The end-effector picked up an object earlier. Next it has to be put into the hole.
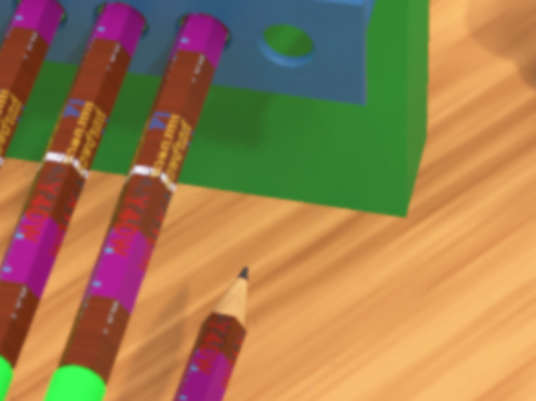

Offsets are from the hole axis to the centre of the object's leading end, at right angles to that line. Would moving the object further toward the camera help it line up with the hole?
Yes
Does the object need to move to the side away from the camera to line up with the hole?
No
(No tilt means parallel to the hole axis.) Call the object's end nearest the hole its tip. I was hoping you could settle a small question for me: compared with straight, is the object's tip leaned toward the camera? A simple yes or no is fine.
No
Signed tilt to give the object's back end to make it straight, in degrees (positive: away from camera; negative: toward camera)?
+4°
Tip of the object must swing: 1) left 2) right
1
